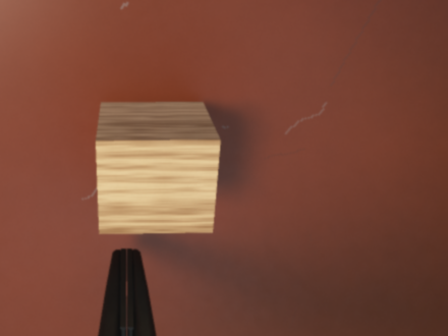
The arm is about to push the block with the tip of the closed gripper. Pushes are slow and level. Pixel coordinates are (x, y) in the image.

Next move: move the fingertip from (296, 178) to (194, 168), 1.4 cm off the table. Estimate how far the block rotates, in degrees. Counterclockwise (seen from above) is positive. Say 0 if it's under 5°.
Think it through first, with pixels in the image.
In the image, it goes mostly left.
The center of mass is at (153, 164).
The push's line passes through the center of mass.
Pushing left, through the center of mass, slides it with almost no turn.
Answer: 0
